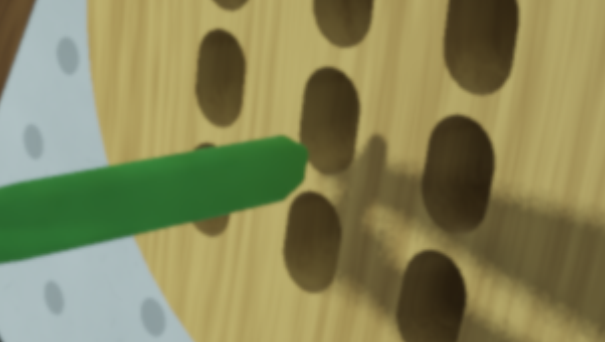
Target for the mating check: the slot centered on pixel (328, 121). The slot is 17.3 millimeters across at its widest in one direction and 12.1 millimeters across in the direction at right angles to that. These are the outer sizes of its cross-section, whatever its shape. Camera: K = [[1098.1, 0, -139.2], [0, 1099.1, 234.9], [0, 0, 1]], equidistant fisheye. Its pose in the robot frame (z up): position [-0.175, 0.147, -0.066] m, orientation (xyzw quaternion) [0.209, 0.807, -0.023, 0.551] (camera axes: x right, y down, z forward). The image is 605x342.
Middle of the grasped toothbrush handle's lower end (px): (300, 164)
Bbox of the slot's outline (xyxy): [298, 66, 360, 175]
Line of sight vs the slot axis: 42°
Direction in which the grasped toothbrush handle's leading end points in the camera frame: [0.90, -0.17, 0.40]
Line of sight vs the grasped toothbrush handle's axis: 44°
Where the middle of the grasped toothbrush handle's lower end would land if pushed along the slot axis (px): (385, 144)
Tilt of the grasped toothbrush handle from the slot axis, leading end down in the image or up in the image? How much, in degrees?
Down, 1°
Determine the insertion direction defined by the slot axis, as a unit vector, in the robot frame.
[0.00, 0.00, -1.00]
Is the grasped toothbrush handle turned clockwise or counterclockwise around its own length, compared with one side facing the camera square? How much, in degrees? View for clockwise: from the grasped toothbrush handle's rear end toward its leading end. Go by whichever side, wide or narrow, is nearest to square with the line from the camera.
Clockwise, 28°
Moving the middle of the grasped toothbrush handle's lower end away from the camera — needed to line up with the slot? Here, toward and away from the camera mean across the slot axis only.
Yes
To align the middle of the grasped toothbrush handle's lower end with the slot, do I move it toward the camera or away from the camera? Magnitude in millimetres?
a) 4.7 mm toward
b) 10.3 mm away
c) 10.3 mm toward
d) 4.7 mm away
b
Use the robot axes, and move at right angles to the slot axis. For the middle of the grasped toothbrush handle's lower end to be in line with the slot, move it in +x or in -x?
+x
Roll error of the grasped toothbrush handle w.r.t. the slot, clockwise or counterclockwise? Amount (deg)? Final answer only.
0°
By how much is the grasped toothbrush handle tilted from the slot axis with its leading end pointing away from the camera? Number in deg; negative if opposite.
0
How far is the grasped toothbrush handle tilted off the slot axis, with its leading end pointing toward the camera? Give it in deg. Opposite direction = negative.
0
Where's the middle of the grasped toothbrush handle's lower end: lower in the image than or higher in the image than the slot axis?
Lower
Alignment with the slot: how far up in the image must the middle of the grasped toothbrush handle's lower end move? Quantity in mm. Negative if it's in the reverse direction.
5.2
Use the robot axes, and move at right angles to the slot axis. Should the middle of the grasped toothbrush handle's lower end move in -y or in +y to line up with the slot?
-y
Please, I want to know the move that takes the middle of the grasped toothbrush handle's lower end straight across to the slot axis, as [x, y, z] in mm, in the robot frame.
[8.4, -7.9, 0.0]
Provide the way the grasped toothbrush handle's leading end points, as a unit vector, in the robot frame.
[0.01, 0.02, -1.00]
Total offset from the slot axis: 11.5 mm
